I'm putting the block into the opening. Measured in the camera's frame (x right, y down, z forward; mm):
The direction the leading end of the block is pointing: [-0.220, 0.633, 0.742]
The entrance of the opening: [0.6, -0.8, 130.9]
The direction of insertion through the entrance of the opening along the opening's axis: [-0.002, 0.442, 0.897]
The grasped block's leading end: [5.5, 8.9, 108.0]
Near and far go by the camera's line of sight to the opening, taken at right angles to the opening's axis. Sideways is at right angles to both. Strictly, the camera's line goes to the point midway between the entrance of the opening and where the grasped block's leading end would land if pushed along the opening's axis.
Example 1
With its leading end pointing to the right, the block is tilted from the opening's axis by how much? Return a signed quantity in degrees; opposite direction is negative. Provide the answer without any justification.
-12

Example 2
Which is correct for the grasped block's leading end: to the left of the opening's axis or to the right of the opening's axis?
Right

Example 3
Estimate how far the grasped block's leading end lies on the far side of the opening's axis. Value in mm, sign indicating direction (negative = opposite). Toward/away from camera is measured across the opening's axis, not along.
-18.5

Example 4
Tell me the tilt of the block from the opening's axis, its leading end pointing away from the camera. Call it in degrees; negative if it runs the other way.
-15
